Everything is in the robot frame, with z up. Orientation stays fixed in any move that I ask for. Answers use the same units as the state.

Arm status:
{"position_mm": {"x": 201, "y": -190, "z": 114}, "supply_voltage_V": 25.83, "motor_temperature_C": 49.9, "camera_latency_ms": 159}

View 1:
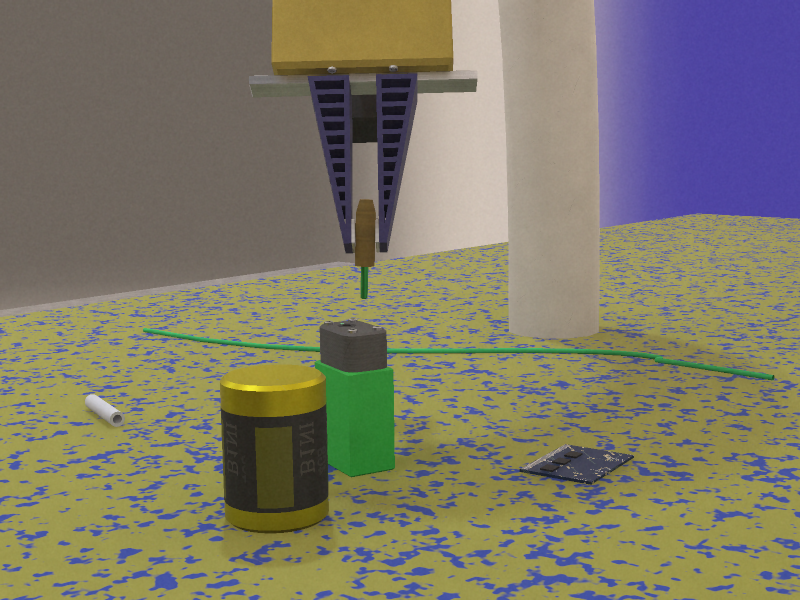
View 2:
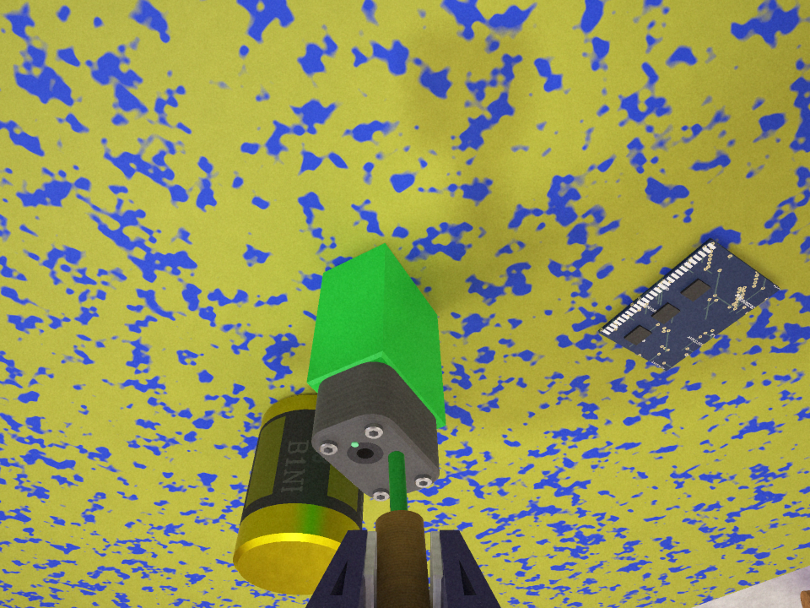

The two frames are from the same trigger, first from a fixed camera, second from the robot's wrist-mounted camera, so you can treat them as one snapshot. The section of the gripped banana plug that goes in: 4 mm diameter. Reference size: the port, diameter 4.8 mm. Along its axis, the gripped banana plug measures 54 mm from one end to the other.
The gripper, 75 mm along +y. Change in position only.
{"x": 0, "y": 75, "z": 0}
